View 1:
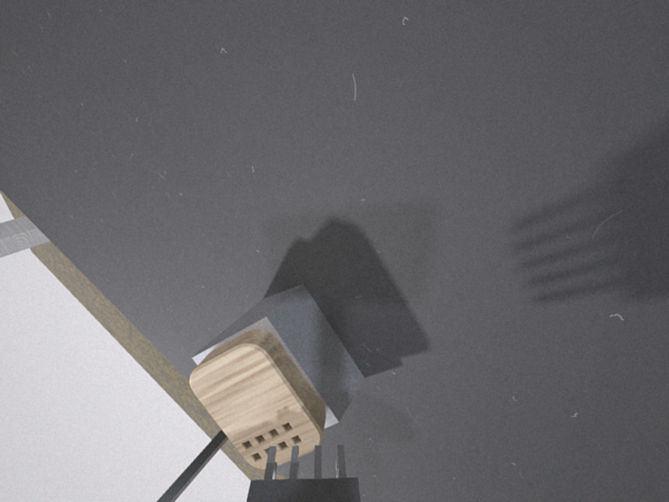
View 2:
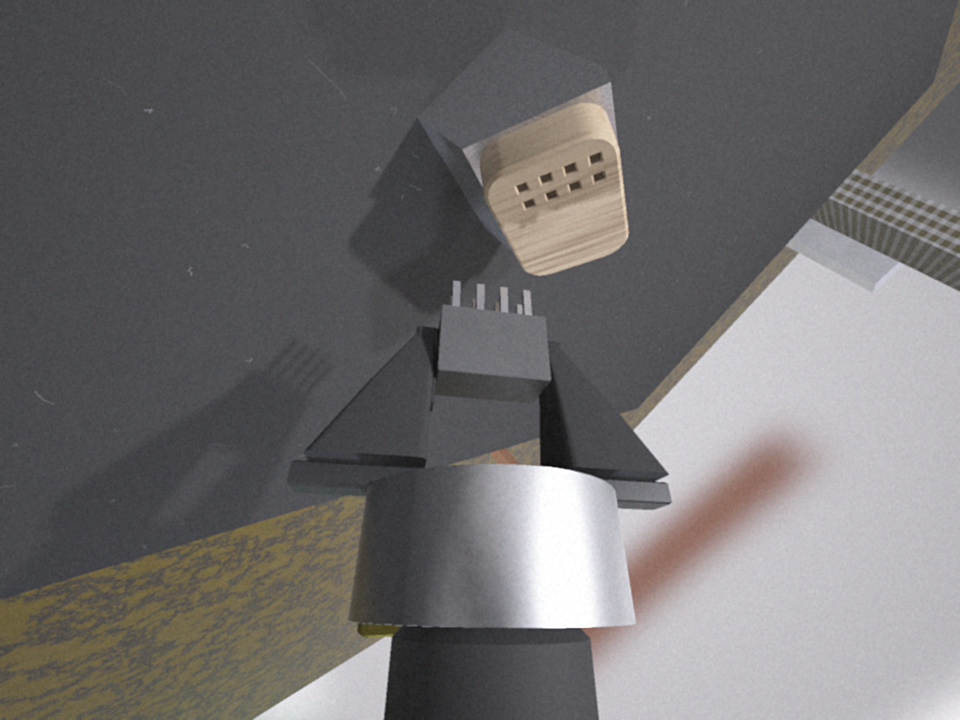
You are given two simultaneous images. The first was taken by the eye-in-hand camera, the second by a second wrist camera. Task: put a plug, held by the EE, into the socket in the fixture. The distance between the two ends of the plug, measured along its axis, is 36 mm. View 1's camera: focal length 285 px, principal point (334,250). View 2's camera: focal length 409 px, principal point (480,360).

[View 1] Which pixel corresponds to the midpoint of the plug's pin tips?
(306,455)
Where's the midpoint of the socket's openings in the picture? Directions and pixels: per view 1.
(271,442)
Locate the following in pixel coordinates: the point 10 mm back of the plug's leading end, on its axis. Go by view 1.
(305,486)
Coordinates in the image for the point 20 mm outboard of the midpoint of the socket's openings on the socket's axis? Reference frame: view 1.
(256,485)
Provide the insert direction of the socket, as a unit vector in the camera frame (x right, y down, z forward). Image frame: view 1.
[0.10, -0.23, 0.97]
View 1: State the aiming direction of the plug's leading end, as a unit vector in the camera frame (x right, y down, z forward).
[-0.04, -0.33, 0.94]
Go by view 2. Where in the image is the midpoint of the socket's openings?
(560,183)
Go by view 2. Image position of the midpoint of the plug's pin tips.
(489,295)
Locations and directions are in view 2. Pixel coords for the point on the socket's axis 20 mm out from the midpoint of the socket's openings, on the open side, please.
(573,231)
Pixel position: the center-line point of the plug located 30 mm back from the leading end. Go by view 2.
(489,370)
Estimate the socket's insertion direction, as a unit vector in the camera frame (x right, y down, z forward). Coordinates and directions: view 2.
[-0.12, -0.91, 0.40]
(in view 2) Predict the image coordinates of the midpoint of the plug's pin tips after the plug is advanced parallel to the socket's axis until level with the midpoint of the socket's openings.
(480,235)
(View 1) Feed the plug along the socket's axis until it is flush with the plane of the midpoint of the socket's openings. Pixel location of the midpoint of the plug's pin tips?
(318,401)
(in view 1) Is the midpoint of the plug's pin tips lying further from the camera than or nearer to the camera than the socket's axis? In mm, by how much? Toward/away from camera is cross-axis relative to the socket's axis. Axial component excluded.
Nearer, 30.5 mm
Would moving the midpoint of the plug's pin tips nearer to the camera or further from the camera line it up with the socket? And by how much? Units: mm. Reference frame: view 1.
Further, 30.5 mm
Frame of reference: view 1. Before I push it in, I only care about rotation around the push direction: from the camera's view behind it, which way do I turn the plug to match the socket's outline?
Counterclockwise
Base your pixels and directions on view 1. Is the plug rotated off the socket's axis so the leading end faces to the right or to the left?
Left
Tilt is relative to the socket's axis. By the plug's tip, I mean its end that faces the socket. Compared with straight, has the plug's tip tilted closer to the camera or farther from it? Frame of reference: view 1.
Closer to the camera.
